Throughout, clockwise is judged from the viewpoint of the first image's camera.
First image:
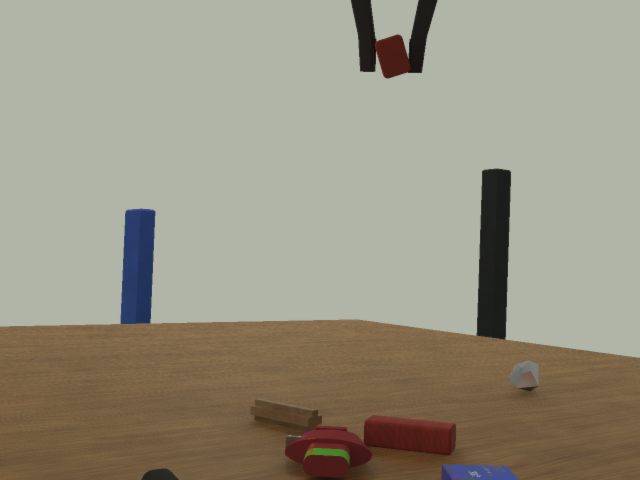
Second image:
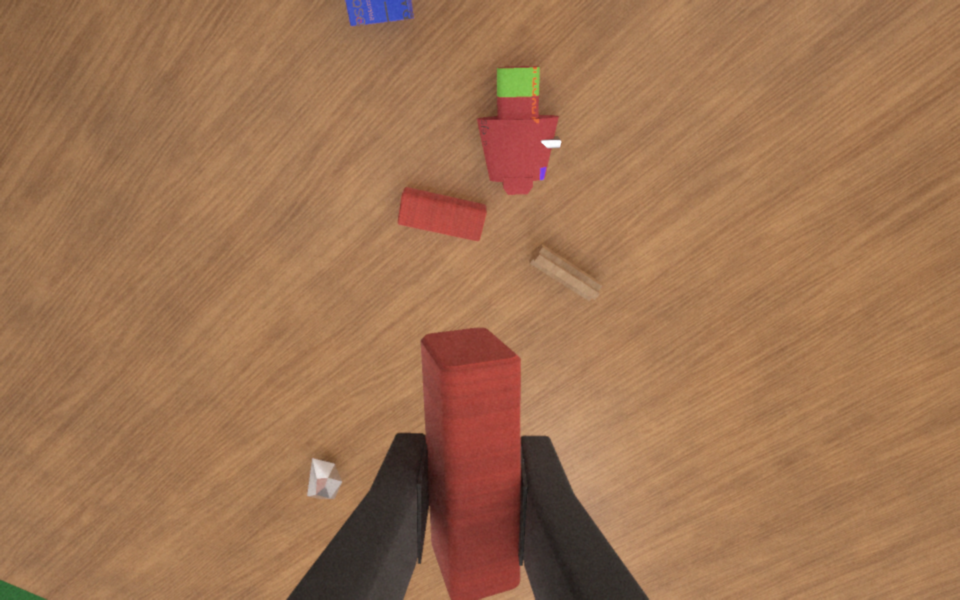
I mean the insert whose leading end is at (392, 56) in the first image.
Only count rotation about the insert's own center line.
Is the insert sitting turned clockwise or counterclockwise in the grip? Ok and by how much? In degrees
counterclockwise, 18°

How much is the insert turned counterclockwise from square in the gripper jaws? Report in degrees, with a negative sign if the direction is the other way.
18
